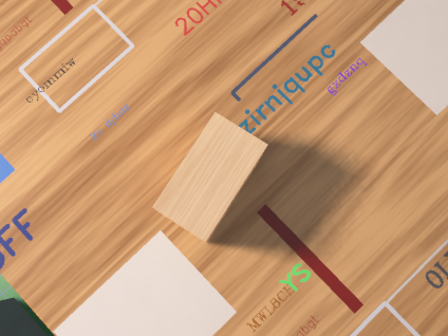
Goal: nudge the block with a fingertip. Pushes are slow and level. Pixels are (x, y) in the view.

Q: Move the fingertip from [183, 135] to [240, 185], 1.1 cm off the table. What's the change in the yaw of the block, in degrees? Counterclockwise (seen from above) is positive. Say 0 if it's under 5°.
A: -60
